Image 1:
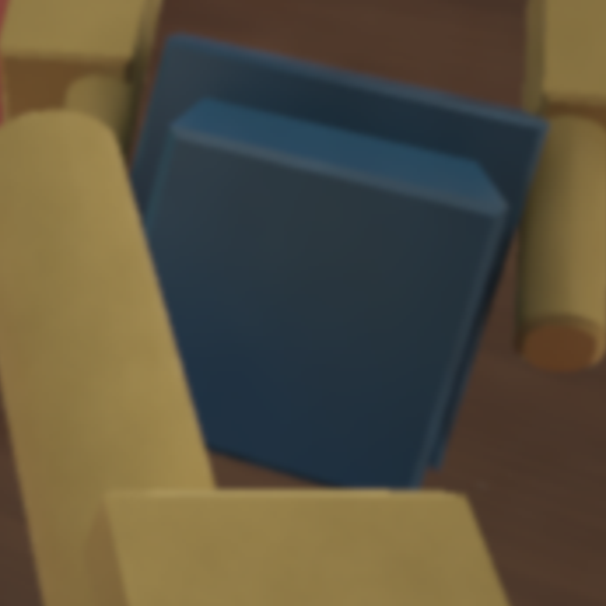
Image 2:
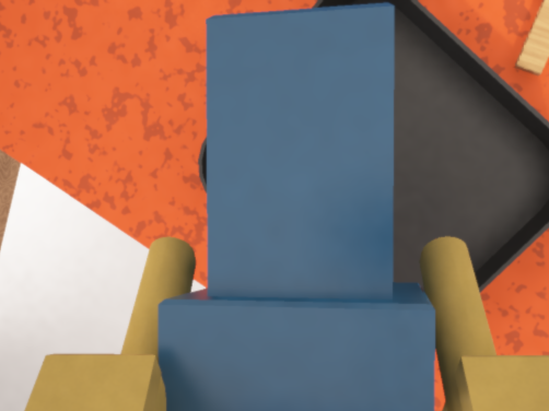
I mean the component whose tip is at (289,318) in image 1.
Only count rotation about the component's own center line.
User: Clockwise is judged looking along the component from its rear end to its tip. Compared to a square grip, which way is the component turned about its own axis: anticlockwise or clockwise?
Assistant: anticlockwise

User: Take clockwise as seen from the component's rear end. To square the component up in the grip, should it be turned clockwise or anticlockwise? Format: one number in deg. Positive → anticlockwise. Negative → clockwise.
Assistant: -9

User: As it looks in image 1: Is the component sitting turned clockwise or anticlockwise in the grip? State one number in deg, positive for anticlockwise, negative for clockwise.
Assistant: -9

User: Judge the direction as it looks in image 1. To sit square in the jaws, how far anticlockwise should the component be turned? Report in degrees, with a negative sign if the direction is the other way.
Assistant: 9
